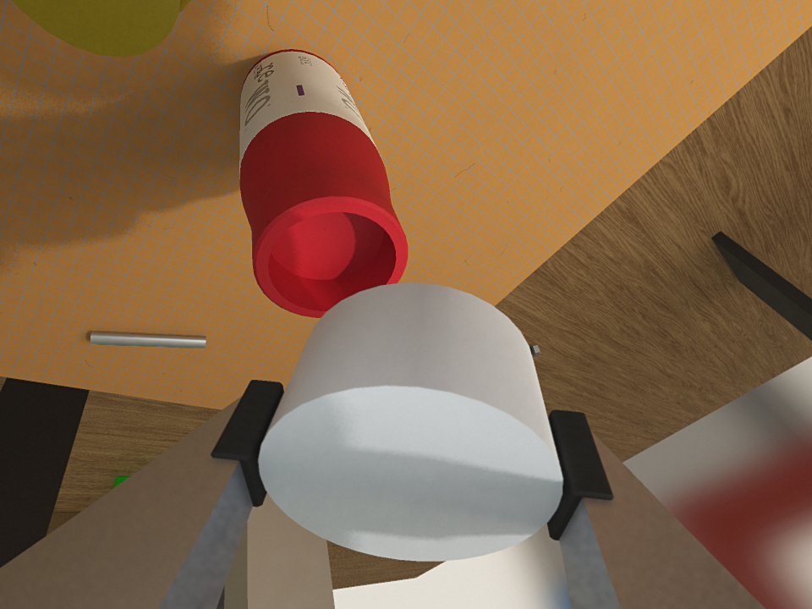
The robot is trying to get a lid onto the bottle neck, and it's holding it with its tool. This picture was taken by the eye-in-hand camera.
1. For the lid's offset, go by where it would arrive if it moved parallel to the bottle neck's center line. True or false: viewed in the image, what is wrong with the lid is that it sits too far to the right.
True
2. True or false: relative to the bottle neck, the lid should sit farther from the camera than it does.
True
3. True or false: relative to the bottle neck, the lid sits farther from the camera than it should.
False
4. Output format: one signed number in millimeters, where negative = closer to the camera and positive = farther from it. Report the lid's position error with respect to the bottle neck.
-0.9
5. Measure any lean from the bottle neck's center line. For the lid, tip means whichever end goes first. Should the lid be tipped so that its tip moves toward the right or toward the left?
Its tip should move toward the left.
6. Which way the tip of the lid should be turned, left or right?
It should be turned to the left.
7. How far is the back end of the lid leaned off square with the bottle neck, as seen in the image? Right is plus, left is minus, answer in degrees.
-18°
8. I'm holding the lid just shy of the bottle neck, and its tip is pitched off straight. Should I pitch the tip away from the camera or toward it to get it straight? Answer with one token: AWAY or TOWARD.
TOWARD
